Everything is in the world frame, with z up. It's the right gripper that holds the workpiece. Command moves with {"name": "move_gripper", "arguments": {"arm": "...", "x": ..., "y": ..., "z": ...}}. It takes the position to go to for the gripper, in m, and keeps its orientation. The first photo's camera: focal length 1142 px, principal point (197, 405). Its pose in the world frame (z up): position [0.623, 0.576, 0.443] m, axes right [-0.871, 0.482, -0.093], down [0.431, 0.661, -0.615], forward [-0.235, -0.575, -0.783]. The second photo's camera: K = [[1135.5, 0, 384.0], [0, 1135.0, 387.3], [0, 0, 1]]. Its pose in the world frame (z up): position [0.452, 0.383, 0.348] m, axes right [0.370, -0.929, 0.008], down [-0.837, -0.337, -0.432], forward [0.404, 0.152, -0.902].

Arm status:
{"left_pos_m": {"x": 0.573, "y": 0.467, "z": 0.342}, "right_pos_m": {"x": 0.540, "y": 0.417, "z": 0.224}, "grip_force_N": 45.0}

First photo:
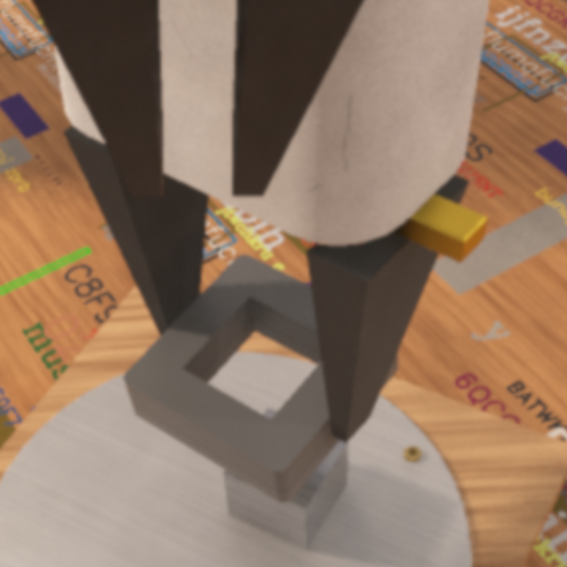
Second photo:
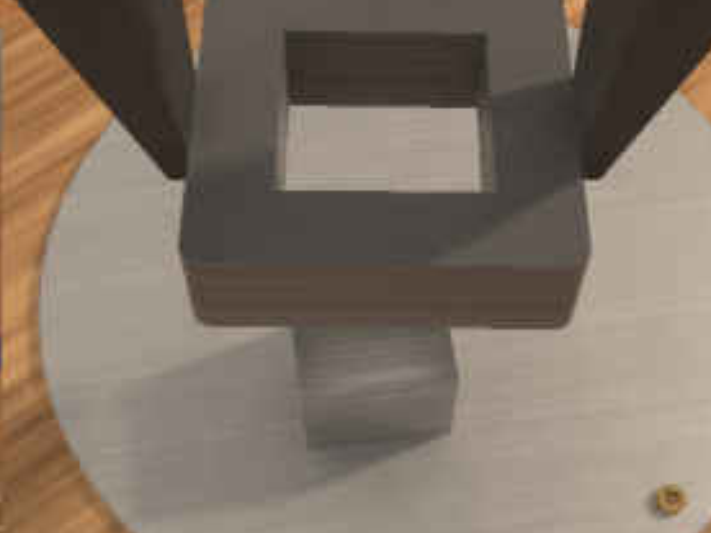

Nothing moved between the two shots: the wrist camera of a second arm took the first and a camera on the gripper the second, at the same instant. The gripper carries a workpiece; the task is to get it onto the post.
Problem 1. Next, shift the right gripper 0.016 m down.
{"name": "move_gripper", "arguments": {"arm": "right", "x": 0.540, "y": 0.417, "z": 0.208}}

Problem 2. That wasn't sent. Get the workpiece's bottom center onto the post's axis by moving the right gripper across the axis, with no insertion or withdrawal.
{"name": "move_gripper", "arguments": {"arm": "right", "x": 0.535, "y": 0.417, "z": 0.224}}
